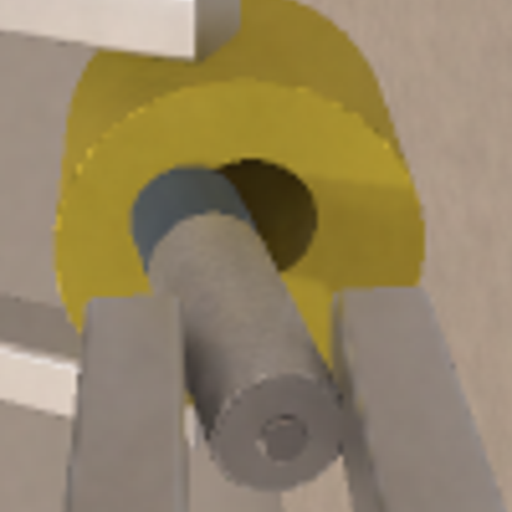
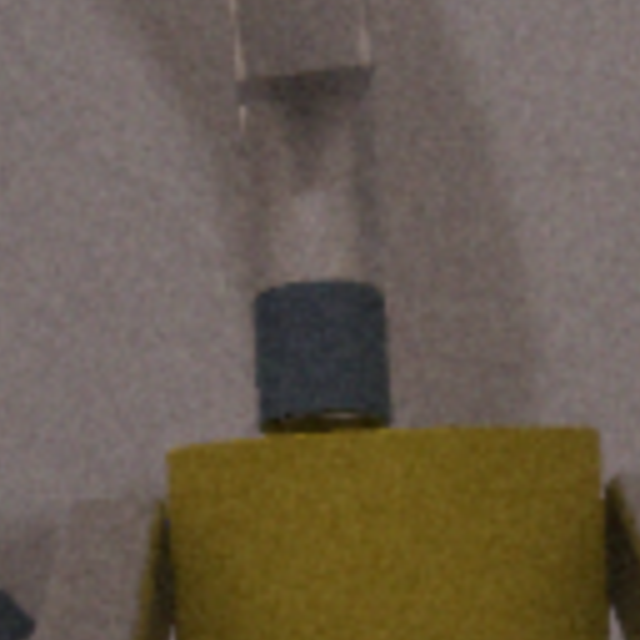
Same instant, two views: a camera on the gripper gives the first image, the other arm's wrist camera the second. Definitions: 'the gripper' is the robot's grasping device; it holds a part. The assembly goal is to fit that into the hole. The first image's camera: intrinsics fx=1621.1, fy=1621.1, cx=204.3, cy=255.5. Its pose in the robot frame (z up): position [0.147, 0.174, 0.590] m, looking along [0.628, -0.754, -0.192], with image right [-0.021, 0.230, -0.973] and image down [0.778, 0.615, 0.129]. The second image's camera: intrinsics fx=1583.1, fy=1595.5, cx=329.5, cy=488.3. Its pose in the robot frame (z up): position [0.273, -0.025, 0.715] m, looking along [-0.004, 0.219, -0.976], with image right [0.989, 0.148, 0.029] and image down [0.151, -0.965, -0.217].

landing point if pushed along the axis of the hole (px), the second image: (326, 440)
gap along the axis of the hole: 1.2 mm
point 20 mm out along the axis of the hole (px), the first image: (259, 298)
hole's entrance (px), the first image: (249, 221)
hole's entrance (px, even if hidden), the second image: (337, 443)

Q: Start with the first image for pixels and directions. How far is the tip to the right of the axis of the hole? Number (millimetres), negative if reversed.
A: -8.0

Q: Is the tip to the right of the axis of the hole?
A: no
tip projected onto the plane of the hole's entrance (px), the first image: (185, 212)
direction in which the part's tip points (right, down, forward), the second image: [0.05, 0.98, -0.18]

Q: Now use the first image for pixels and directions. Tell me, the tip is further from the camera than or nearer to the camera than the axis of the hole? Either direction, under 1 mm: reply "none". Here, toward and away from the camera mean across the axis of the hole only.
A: nearer

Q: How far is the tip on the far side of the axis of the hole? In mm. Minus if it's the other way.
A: -2.1
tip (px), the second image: (325, 428)
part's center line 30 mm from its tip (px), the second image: (311, 159)
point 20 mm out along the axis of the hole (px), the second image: (329, 262)
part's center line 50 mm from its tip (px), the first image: (281, 435)
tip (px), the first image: (185, 216)
